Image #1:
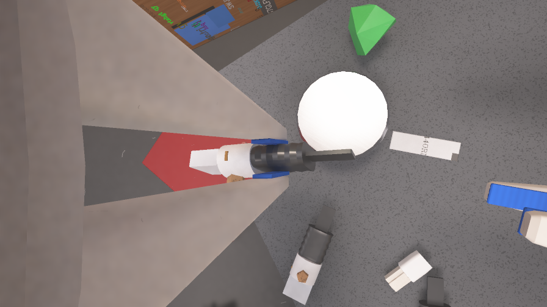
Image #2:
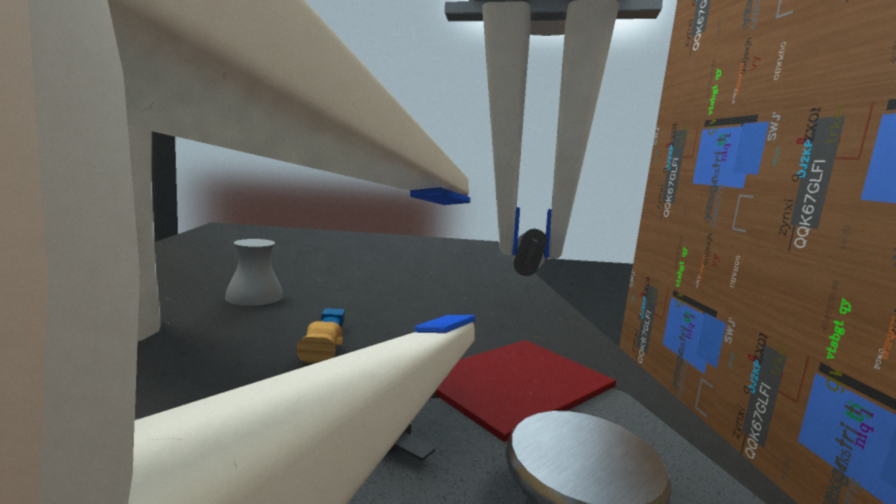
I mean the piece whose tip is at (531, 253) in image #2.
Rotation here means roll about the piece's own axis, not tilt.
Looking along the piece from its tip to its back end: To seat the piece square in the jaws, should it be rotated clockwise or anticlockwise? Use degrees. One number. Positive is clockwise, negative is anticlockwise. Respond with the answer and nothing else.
-15.5
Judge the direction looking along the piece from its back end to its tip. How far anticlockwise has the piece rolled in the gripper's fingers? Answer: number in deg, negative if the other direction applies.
15.5
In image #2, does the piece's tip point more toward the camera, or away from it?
toward
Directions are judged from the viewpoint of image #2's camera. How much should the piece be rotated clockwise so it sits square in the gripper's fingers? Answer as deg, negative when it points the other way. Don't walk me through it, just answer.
-15.5
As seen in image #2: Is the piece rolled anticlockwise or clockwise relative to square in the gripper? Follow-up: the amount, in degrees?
clockwise, 15.5°
